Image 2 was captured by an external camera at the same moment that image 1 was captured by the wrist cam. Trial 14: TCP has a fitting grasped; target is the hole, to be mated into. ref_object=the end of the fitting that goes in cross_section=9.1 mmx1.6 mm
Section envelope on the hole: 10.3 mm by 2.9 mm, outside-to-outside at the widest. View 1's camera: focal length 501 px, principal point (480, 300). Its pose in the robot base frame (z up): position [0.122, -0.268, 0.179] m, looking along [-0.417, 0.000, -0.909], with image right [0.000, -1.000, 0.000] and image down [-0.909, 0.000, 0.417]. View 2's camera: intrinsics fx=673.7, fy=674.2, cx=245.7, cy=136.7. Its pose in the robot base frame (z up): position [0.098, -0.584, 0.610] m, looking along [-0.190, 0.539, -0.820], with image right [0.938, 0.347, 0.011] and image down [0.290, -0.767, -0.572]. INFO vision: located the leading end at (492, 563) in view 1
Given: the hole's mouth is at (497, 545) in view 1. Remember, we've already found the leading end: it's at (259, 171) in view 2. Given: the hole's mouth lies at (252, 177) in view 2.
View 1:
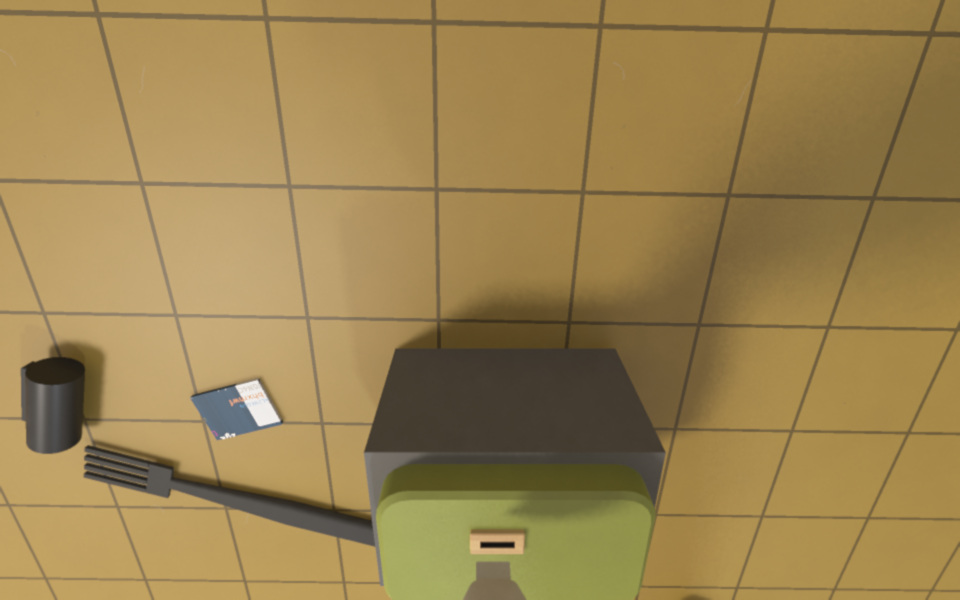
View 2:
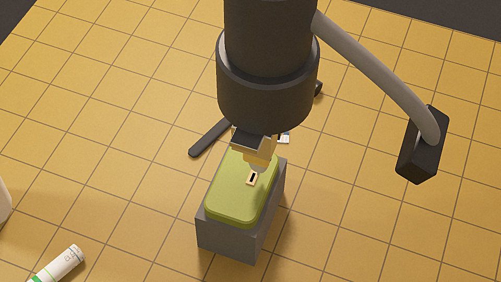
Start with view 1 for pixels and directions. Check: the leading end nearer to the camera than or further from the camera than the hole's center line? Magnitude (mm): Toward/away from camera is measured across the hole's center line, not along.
Nearer, 5.9 mm
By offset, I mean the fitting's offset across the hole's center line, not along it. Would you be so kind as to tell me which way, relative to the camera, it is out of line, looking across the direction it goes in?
Toward the camera
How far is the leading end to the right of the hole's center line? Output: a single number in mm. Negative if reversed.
-1.4
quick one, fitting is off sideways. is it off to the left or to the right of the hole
to the left
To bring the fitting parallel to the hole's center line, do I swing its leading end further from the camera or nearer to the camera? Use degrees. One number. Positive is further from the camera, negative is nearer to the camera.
0
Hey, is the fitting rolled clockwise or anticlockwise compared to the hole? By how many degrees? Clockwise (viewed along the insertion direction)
0°
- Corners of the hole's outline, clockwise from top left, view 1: (479, 541), (515, 541), (514, 548), (479, 548)
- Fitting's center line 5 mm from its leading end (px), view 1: (493, 580)
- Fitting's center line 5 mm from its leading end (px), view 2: (259, 169)
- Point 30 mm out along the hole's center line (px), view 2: (253, 159)
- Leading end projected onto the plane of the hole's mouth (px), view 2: (259, 177)
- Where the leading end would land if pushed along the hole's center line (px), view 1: (492, 530)
